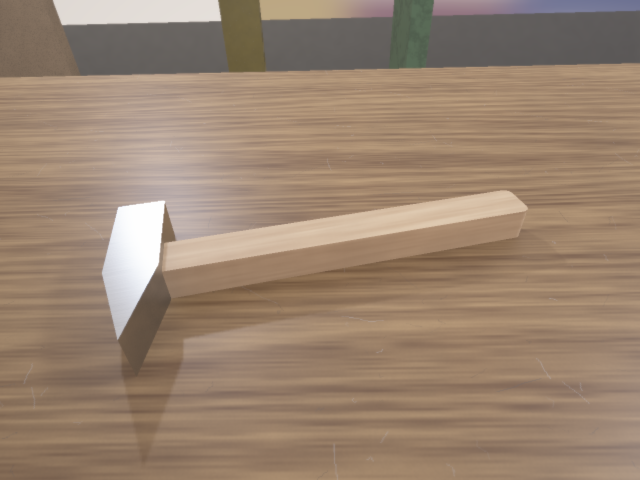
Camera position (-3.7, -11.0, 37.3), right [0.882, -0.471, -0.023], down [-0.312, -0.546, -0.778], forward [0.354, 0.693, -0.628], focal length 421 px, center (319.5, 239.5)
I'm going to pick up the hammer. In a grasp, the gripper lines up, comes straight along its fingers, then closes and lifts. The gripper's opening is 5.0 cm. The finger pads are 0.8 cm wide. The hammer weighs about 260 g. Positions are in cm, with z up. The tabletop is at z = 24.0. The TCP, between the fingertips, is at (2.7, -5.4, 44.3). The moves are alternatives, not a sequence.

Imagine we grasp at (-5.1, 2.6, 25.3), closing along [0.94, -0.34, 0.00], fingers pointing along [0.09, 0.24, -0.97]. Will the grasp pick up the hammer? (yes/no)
yes

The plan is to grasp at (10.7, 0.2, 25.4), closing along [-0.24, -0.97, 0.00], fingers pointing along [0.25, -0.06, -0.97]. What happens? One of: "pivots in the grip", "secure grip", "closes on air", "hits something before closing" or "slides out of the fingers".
pivots in the grip

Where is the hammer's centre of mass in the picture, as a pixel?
(168, 262)

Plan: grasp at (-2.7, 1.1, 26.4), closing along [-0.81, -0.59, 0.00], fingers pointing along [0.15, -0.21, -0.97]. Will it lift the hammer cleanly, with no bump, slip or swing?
No.

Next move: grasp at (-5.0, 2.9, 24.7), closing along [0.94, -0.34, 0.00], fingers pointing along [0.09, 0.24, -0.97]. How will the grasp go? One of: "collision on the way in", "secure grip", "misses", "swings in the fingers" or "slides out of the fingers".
secure grip

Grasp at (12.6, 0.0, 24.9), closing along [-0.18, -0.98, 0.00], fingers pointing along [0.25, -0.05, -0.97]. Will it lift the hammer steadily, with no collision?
No

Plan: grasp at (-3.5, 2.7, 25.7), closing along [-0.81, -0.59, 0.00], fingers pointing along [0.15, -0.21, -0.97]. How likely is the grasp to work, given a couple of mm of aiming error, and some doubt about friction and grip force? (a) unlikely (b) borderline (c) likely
a

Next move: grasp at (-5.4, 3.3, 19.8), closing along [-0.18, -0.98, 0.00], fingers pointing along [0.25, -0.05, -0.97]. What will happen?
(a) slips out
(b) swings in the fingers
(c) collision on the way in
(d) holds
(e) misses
c

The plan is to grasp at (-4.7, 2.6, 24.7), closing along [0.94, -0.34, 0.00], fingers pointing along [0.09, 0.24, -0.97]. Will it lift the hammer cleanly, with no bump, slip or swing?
Yes.

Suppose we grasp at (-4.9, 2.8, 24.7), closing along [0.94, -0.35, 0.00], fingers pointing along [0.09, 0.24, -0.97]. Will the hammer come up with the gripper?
Yes.
